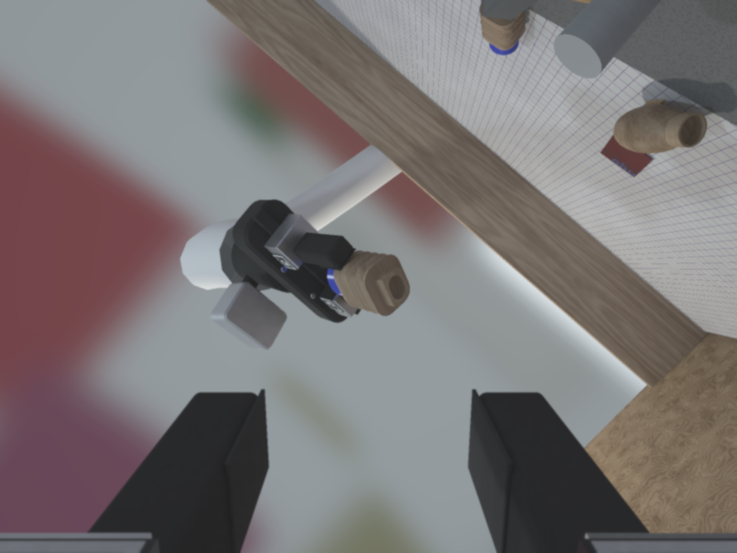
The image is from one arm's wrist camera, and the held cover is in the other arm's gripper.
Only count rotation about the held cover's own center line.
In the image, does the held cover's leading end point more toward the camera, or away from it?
toward

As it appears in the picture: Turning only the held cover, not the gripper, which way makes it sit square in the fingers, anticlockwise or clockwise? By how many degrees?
17° anticlockwise
